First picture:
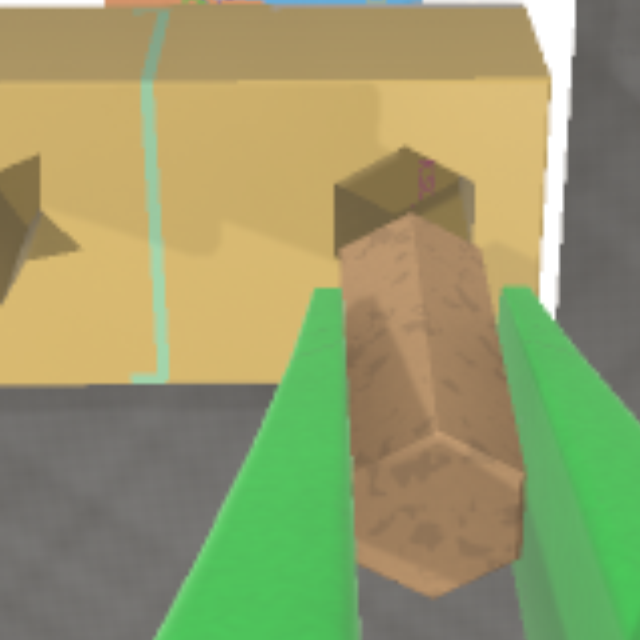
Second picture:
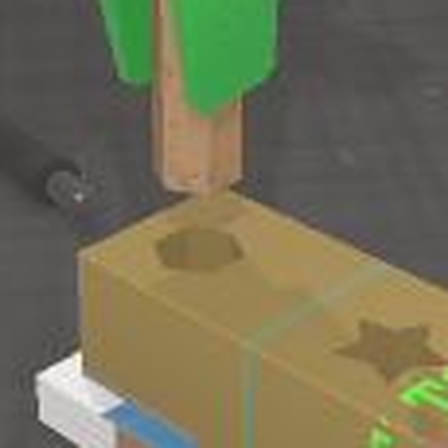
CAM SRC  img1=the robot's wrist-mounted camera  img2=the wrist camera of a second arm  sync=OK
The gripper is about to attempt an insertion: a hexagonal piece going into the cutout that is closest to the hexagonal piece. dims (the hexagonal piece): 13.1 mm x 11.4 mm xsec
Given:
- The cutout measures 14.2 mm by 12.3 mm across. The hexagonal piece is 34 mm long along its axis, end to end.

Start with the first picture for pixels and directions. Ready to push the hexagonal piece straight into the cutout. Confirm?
Yes. It's lined up and straight, so slide it straight in.
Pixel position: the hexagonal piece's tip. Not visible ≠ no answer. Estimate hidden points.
[409, 282]
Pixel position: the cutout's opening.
[404, 220]
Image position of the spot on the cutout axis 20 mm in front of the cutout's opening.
[416, 327]
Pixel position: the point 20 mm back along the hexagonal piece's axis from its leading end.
[423, 407]
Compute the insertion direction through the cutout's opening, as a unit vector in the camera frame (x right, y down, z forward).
[-0.01, -0.47, 0.88]
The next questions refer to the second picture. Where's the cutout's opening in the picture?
[198, 249]
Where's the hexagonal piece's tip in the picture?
[197, 176]
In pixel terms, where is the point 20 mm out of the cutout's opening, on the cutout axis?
[196, 128]
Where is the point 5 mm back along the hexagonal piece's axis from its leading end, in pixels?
[196, 145]
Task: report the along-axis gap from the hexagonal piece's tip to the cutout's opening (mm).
12.3
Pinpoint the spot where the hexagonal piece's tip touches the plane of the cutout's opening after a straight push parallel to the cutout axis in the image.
[198, 250]
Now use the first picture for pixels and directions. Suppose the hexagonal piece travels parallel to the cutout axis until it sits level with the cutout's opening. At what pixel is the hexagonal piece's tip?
[402, 220]
